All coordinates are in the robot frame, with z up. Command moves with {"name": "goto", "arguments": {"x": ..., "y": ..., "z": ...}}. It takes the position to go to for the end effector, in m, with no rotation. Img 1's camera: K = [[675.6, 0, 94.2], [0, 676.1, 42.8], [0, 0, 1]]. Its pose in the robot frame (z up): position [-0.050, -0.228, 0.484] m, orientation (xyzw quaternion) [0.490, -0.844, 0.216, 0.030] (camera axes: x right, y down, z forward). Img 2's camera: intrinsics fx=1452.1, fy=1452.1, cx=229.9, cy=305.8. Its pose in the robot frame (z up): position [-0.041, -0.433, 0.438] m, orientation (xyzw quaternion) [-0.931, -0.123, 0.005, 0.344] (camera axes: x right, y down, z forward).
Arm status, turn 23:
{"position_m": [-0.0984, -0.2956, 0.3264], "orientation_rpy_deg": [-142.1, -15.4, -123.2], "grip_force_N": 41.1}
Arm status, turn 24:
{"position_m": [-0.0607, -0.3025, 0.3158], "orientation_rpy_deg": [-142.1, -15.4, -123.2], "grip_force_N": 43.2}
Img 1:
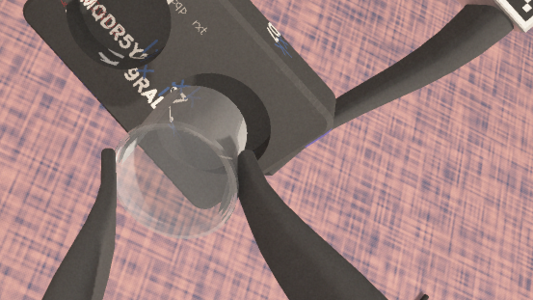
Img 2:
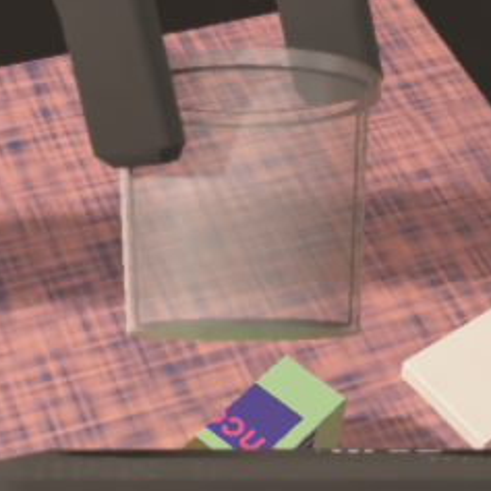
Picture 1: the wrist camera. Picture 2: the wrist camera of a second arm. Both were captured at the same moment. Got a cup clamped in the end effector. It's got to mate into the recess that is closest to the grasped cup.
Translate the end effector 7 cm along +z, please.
{"name": "goto", "arguments": {"x": -0.0607, "y": -0.3025, "z": 0.3858}}
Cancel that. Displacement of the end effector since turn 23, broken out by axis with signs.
[0.0377, -0.0069, -0.0106]
